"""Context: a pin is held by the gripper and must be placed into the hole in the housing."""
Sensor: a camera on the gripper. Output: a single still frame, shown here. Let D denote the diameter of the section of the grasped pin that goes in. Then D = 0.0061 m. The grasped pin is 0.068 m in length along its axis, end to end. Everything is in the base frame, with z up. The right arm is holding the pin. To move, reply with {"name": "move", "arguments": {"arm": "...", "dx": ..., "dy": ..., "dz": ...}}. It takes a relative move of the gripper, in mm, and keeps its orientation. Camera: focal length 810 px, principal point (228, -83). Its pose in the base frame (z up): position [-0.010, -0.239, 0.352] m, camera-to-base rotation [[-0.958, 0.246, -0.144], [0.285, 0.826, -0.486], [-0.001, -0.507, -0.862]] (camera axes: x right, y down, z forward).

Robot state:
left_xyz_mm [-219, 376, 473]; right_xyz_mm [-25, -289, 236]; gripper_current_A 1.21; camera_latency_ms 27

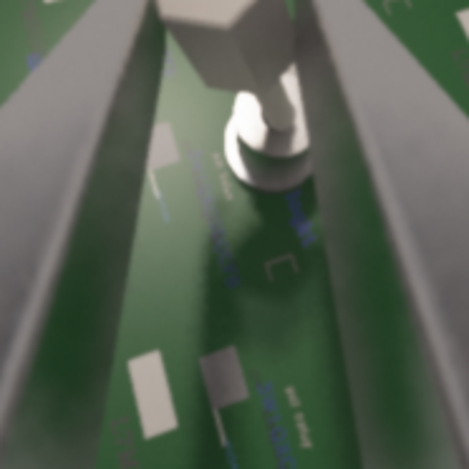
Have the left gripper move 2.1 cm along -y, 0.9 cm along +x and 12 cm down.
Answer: {"name": "move", "arguments": {"arm": "left", "dx": 9, "dy": -21, "dz": -120}}
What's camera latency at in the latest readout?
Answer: 27 ms
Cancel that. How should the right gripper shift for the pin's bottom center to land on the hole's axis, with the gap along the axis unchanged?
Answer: {"name": "move", "arguments": {"arm": "right", "dx": 0, "dy": -2, "dz": 0}}
